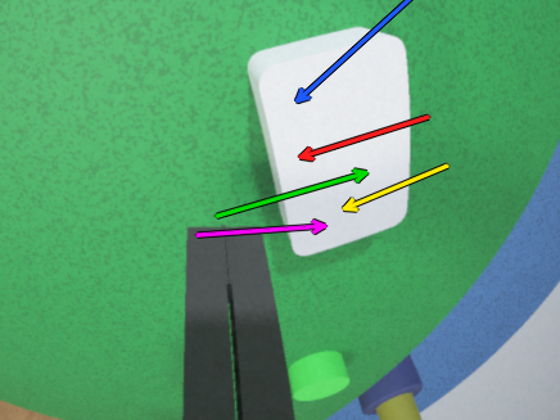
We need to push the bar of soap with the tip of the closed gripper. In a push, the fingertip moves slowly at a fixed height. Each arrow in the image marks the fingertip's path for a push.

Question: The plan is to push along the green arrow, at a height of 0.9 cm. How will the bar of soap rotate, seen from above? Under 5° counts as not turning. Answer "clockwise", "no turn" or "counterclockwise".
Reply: counterclockwise
